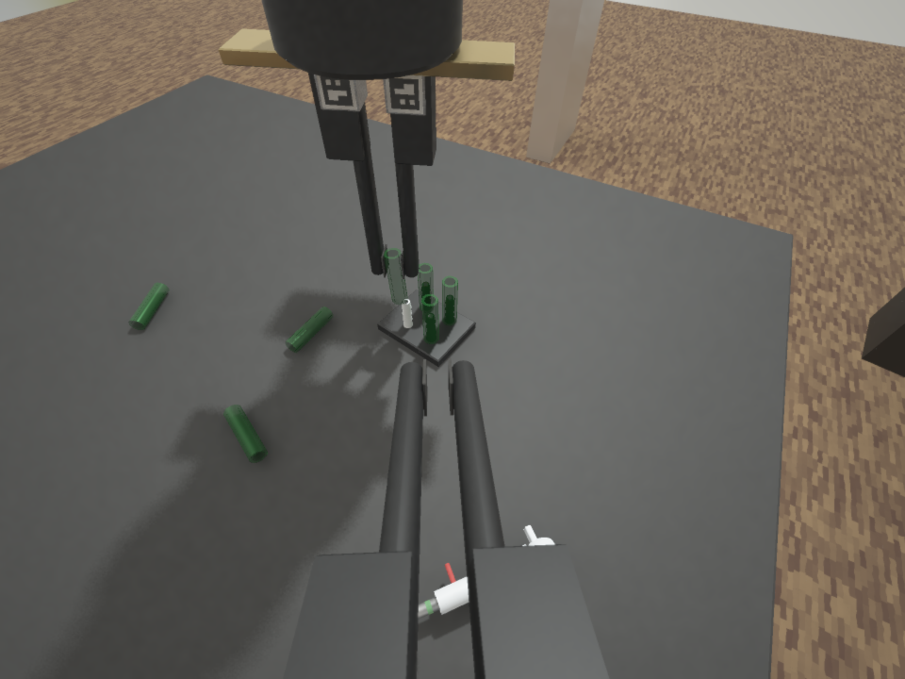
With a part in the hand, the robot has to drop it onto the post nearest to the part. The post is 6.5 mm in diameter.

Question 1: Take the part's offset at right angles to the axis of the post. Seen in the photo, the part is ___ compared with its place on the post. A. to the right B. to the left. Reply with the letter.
B
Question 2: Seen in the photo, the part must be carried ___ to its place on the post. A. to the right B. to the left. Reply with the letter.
A
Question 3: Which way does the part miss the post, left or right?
left
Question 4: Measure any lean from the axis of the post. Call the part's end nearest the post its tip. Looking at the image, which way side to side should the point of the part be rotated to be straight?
Left
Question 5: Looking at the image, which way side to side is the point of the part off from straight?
Right
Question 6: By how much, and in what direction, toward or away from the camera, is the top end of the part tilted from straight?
2° away from the camera
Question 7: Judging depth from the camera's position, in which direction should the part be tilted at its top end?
Toward the camera's position
